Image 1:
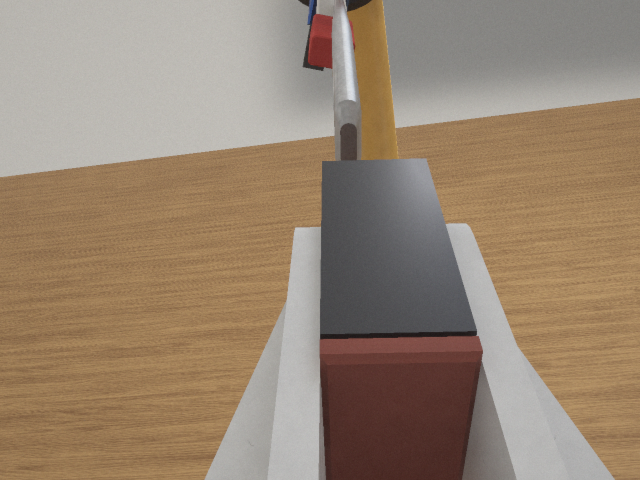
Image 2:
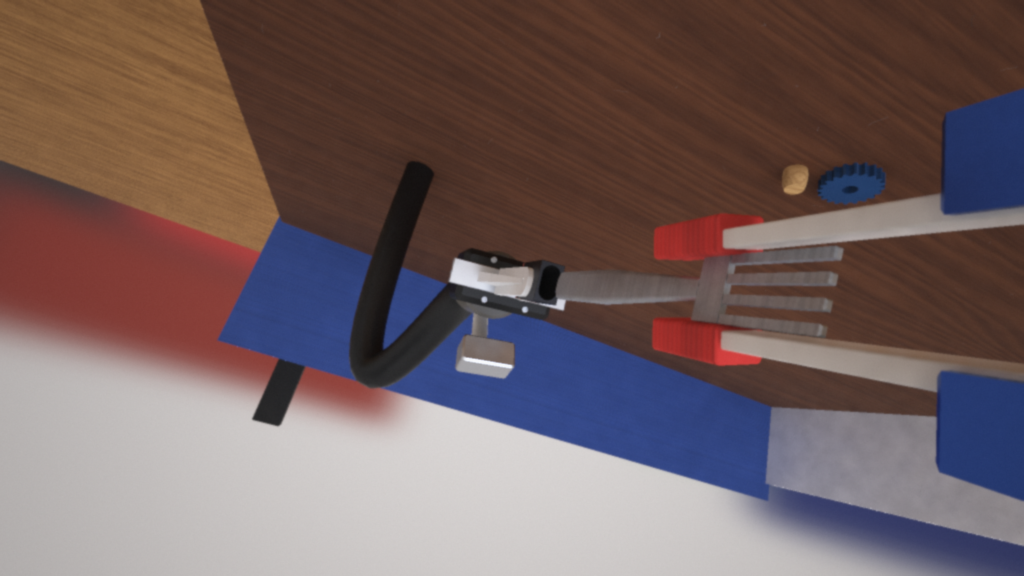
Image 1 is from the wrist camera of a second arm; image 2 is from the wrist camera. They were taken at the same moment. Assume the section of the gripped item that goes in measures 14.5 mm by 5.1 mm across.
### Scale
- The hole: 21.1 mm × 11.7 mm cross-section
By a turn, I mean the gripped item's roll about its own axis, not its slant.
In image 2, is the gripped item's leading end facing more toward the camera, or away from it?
Away
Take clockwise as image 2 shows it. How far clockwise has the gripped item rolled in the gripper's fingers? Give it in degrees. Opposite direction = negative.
13
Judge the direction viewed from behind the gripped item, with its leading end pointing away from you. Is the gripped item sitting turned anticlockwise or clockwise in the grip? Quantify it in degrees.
13 degrees clockwise
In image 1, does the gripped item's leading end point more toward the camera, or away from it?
Toward
